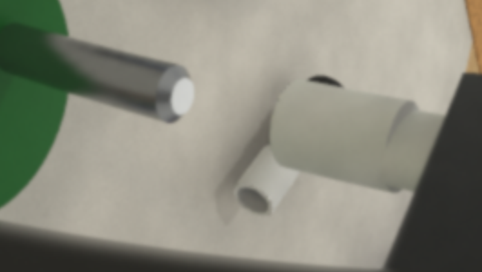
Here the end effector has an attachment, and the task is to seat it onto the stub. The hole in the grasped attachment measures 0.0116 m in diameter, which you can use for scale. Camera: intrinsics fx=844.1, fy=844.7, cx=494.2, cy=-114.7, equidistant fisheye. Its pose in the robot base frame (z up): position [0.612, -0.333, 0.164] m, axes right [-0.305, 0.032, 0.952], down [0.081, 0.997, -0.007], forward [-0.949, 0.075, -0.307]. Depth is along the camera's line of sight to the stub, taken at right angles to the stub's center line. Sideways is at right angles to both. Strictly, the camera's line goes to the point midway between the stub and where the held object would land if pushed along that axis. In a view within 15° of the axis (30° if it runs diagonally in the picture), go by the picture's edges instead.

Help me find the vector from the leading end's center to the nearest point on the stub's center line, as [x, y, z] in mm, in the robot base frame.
[0.0, 0.0, 0.0]
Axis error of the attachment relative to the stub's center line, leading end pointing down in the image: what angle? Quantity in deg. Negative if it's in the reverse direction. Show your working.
Leading end at (292, 123)
20 mm back along its center line: (403, 147)
If it were straight, that would be at (403, 147)
The difference has a component of 0.0 px up in the image
At about 6.31 px/mm, that's 0.0 / 6.31 = 0.0 mm
Its back end leans asin(0.0 / 20) = 0° that way
So: 0
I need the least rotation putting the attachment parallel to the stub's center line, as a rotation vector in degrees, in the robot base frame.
[0, 0, 0]
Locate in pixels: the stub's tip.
(182, 96)
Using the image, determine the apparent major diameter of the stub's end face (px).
37 px
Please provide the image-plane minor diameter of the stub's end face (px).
22 px
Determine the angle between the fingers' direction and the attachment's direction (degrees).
72 degrees
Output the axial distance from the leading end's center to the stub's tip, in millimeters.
22.7 mm
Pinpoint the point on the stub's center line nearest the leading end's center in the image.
(292, 123)
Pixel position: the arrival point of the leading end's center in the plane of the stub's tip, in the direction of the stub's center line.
(182, 96)
